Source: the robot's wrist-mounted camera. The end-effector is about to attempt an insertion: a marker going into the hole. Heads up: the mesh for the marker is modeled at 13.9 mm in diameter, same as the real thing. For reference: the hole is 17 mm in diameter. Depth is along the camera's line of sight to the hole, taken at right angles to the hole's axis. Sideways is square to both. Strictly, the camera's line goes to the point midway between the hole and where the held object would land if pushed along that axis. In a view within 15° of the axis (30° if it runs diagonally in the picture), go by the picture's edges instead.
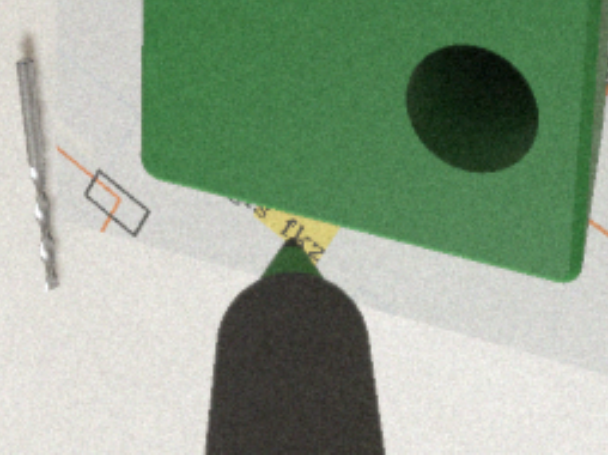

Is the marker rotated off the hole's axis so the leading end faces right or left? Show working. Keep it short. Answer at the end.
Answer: Leading end at [291, 243]
20 mm back along its center line: [293, 363]
If it were straight, that would be at [211, 372]
The difference has a component of 68.6 px right
At about 11.84 px/mm, that's 68.6 / 11.84 = 5.8 mm
Its back end leans asin(5.8 / 20) = 17° that way, so its leading end points left
Final answer: Left

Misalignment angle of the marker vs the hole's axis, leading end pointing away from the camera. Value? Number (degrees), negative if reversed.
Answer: +14

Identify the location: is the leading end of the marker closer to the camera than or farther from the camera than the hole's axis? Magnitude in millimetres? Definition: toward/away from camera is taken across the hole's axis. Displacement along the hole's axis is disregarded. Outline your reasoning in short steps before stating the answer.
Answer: Leading end at [291, 243], hole at [470, 108]
Gap along the axis ≈ 27.9 mm
Pushed straight in, it lands at [365, 123]
Its miss has a component of 67.8 px farther from the camera
Scale that way ≈ 6.89 px/mm
Offset = 67.8 / 6.89 = 9.8 mm
Final answer: Farther, 9.8 mm

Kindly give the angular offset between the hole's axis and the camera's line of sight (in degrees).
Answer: 28°

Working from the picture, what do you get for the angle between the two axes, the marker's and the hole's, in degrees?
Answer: 22°
